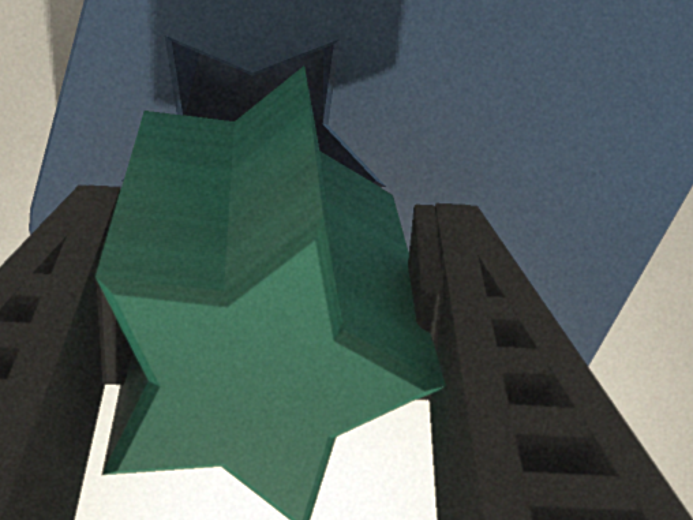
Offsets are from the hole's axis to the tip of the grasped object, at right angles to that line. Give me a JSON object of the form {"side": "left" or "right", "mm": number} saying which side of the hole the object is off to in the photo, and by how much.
{"side": "right", "mm": 1}
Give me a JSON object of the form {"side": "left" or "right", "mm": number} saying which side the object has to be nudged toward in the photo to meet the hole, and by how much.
{"side": "left", "mm": 1}
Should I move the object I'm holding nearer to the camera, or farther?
I should move it nearer.
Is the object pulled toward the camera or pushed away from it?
pushed
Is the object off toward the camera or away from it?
away
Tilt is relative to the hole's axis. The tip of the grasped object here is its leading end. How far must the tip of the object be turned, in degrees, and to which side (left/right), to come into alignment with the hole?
2 degrees, right
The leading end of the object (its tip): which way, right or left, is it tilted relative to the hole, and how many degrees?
Left, 2°
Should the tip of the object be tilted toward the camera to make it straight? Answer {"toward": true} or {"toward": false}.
{"toward": true}
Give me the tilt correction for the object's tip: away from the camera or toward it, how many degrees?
Toward the camera, 8°
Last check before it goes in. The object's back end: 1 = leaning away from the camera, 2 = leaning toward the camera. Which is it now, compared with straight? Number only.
2
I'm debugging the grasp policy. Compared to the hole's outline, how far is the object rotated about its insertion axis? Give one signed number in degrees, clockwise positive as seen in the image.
-16°
